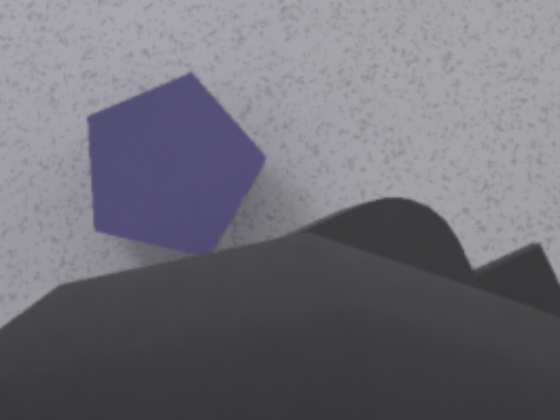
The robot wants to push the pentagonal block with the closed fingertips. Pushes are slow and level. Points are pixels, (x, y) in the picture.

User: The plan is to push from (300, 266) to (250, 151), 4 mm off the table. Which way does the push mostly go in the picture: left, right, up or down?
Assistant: up

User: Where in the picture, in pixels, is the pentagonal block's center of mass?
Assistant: (174, 170)

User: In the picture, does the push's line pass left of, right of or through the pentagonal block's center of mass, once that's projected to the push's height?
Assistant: Right of it

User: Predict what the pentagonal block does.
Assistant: It slides, and turns counterclockwise by about 30° (seen from above).
